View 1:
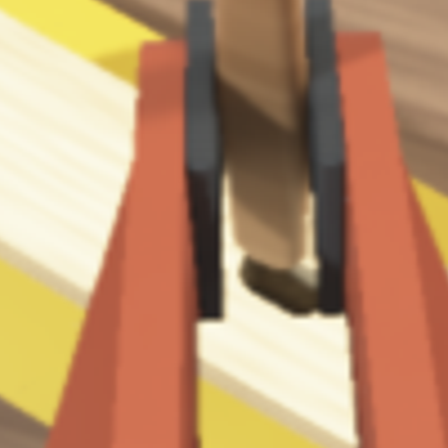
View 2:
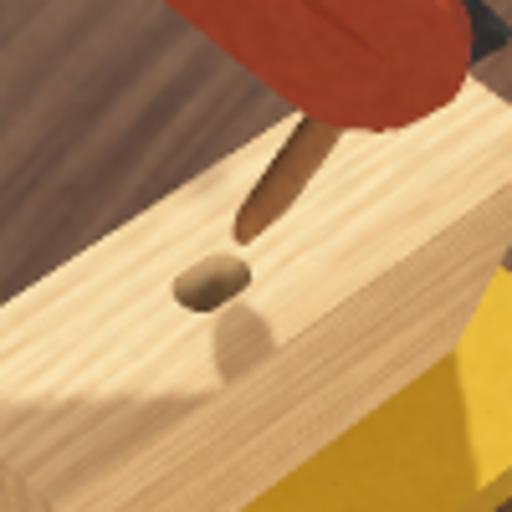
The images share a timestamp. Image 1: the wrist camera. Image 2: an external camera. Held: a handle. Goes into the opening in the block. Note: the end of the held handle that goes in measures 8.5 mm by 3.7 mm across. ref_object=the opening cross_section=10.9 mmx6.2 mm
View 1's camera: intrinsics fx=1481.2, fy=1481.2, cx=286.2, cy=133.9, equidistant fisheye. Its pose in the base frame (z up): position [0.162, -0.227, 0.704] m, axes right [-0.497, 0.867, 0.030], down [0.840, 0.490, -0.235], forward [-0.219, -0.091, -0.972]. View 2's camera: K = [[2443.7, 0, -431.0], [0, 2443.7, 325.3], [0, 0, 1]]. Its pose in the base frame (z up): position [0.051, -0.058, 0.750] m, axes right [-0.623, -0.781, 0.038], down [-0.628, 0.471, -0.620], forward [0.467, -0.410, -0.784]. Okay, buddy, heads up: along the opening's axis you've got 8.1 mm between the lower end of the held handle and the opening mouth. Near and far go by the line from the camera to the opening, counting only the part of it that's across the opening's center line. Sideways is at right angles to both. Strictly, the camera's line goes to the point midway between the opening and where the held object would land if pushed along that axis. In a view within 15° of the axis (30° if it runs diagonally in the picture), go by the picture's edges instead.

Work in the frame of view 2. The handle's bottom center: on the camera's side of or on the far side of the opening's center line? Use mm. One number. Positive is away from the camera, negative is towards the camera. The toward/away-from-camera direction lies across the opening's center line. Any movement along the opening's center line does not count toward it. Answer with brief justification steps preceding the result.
Bottom at (248, 231), opening at (211, 282)
Gap along the axis ≈ 8.1 mm
Pushed straight in, it lands at (230, 276)
Its miss has a component of 11.2 px away from the camera
Scale that way ≈ 6.4 px/mm
Offset = 11.2 / 6.4 = 1.7 mm
So: 1.7
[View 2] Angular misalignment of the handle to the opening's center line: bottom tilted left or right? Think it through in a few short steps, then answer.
Bottom at (248, 231)
10 mm back along its center line: (287, 175)
If it were straight, that would be at (271, 172)
The difference has a component of 16.4 px right
At about 9.37 px/mm, that's 16.4 / 9.37 = 1.8 mm
Its top leans asin(1.8 / 10) = 10° that way, so its bottom points left
So: left
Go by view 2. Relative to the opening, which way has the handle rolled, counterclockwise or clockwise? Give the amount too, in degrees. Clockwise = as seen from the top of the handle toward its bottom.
counterclockwise, 6 degrees
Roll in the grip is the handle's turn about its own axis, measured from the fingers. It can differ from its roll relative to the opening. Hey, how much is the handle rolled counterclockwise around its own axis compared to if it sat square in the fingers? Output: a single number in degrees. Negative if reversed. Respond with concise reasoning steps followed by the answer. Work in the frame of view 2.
Across its bottom, its midline runs from (240, 224) to (255, 237)
Square in the fingers, that would run from (239, 227) to (257, 235)
So it's rolled about 26° clockwise
So: -26
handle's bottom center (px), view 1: (269, 255)
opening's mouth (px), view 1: (282, 281)
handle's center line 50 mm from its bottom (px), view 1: (260, 46)
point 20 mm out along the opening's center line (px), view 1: (288, 254)
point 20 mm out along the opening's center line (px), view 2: (256, 165)
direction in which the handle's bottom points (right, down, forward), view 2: [-0.21, 0.58, 0.79]
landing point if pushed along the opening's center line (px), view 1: (268, 266)
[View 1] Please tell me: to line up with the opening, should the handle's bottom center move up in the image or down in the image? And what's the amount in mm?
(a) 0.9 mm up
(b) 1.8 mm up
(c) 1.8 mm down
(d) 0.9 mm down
c
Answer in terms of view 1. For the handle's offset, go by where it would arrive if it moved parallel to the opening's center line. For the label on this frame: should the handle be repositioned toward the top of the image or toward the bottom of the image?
Bottom
